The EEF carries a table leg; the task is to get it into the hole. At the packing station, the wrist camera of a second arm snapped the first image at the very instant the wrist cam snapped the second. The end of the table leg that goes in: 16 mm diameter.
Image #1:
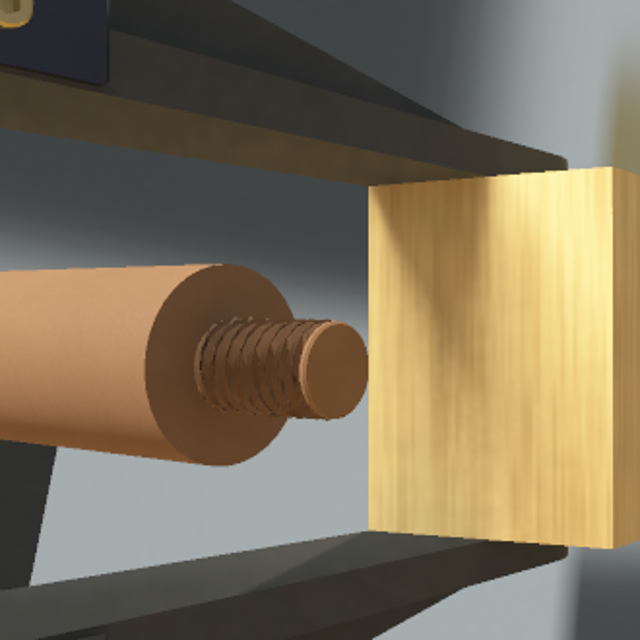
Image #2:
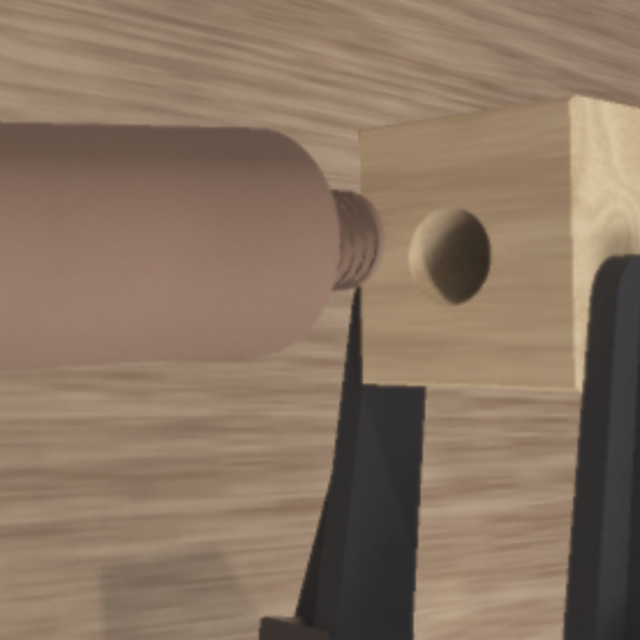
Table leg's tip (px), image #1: [339, 370]
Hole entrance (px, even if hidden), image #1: [470, 371]
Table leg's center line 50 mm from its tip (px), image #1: [101, 359]
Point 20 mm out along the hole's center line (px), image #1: [362, 371]
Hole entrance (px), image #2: [449, 256]
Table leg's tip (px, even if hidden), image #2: [346, 240]
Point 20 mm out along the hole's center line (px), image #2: [371, 252]
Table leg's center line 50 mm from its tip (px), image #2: [102, 244]
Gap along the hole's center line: 26.1 mm
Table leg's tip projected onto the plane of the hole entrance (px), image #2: [449, 246]
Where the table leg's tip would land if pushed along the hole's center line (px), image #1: [477, 370]
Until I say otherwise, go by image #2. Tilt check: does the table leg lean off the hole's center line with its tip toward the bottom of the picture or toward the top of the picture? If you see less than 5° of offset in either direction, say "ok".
ok
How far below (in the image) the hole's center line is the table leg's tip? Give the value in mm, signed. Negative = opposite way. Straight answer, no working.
-1.7
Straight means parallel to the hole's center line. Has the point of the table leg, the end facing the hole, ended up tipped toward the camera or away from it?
Away from it
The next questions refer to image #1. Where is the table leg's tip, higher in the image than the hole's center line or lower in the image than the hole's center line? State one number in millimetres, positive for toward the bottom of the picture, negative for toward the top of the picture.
-0.1
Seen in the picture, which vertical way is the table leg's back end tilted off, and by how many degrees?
Up, 2°
